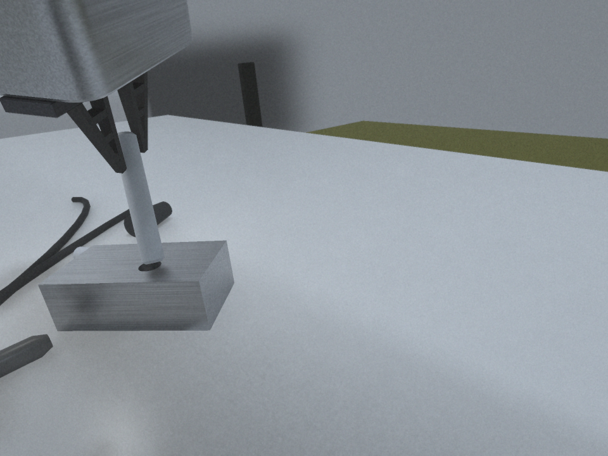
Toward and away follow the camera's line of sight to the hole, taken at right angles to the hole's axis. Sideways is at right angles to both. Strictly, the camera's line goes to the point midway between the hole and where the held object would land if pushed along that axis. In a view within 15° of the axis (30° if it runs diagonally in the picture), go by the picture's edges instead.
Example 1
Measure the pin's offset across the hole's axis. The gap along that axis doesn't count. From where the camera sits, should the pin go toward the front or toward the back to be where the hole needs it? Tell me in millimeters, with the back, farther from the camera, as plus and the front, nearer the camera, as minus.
+3.3 mm
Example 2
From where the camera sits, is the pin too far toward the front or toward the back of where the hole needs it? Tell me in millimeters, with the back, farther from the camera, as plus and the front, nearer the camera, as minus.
-3.3 mm
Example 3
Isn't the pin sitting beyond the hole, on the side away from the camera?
No
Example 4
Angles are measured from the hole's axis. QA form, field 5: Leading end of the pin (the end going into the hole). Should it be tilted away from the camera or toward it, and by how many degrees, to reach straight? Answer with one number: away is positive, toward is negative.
20°
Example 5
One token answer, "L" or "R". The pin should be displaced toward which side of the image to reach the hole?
L
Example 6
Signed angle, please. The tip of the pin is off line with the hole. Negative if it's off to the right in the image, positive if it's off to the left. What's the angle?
2°
